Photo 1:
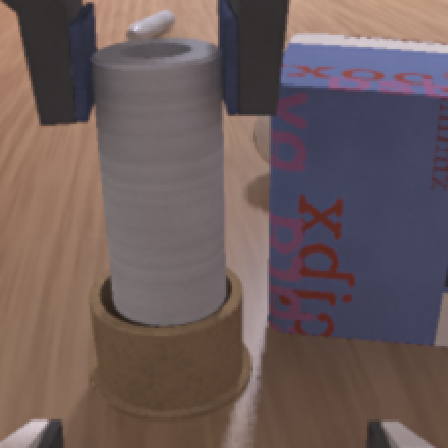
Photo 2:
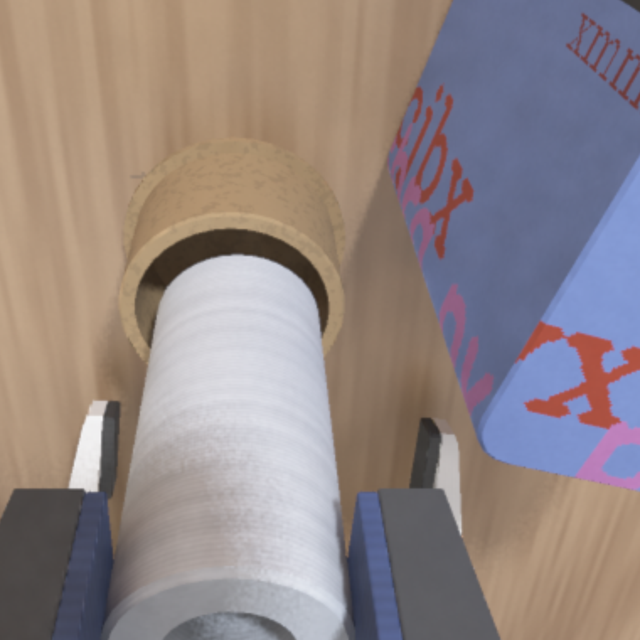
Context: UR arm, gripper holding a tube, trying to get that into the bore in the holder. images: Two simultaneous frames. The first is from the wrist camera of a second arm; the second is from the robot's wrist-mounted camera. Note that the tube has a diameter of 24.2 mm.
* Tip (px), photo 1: (169, 293)
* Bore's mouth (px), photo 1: (165, 289)
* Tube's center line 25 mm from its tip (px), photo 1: (163, 185)
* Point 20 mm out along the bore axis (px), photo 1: (160, 205)
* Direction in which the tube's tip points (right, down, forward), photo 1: [0.02, 0.86, 0.52]
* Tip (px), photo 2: (238, 323)
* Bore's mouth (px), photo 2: (232, 312)
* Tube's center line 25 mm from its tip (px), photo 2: (235, 444)
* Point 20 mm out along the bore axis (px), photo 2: (229, 404)
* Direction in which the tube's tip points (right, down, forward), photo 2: [-0.05, -0.54, 0.84]
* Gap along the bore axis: 0 mm
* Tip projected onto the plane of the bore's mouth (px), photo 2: (238, 323)
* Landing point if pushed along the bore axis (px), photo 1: (169, 294)
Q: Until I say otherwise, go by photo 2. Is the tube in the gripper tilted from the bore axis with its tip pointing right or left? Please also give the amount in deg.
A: 0°
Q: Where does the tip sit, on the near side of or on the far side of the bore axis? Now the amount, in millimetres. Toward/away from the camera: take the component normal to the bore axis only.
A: 2 mm to the far side
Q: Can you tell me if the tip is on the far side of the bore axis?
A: Yes
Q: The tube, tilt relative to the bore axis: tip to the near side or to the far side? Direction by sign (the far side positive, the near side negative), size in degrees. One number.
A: 0
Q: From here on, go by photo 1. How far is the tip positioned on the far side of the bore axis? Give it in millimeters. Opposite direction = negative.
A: -2
